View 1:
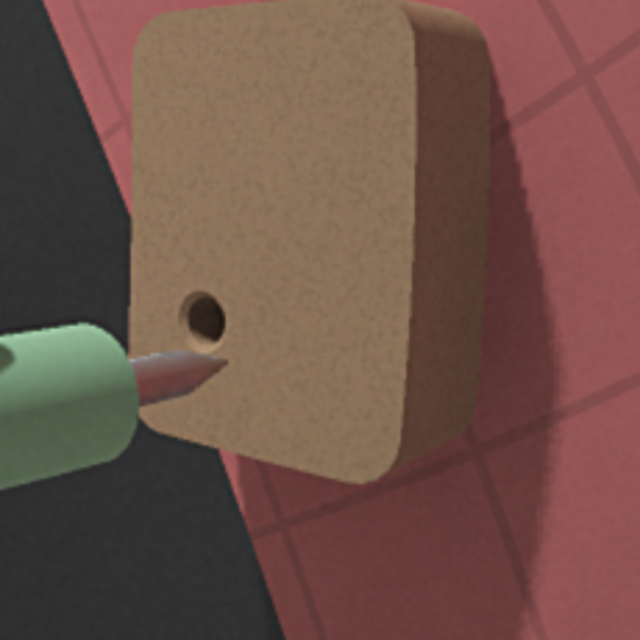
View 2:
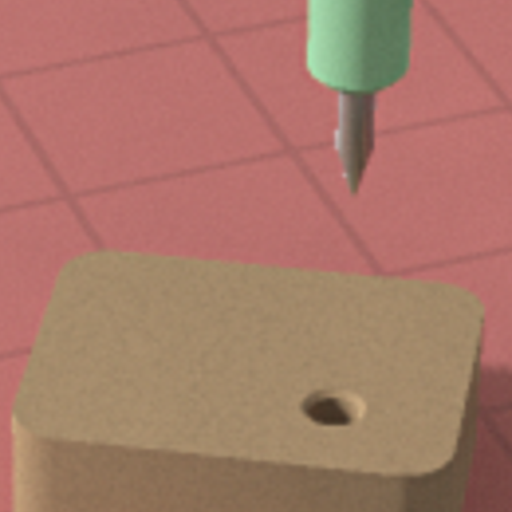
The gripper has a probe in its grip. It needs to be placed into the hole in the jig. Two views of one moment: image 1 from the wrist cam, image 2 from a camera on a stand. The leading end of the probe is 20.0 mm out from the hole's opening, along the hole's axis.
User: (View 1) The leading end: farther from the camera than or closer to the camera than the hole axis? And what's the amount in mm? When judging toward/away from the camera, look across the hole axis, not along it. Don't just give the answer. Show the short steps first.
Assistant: View 1: leading end at [225, 362], hole at [201, 322]
View 2: leading end at [353, 193], hole at [333, 407]
Let g be the gap along the axis, d the offset away from view 1's camera, and s the offset downward in view 1
s ≈ 5.2 mm
In view 1 it looks -1.7 mm out along the axis: 0.65 g + 0.76 d - 0.02 s = -1.7
In view 2 it looks 27.8 mm out along the axis: 0.81 g - 0.58 d + 0.11 s = 27.8
Solving: g = 19.9 mm, d = -19.1 mm
Answer: Closer, 19.1 mm
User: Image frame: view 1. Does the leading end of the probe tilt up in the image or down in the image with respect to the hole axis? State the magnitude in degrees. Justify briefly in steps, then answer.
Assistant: Leading end at [225, 362]
20 mm back along its center line: [86, 394]
If it were straight, that would be at [87, 394]
The difference has a component of 0.7 px up in the image
At about 10.86 px/mm, that's 0.7 / 10.86 = 0.1 mm
Its tail end leans asin(0.1 / 20) = 0° that way
Answer: 0 degrees
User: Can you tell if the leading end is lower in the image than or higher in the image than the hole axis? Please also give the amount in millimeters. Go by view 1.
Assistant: Lower, 5.2 mm
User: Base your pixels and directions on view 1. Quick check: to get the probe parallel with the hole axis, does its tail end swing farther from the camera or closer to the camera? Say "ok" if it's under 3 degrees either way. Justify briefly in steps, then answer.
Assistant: If it were straight, the probe would be seen about 40° from end-on
It's seen about 40° from end-on
Its tail end leans 40 - 40 = 0°
Answer: ok
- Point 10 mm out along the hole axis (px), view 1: [150, 332]
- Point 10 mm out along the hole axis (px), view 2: [336, 343]
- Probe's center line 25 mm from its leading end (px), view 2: [360, 27]
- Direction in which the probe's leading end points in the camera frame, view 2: [0.05, 0.77, 0.64]
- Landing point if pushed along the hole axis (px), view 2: [348, 320]
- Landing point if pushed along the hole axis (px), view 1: [328, 335]
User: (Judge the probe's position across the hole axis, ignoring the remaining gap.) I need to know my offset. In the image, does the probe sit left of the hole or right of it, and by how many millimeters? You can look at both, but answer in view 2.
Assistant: Right of it, 1.5 mm
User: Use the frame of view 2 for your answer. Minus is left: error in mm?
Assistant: 1.5 mm
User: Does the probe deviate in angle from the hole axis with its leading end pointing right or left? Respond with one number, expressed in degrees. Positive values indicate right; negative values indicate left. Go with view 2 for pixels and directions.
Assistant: 0
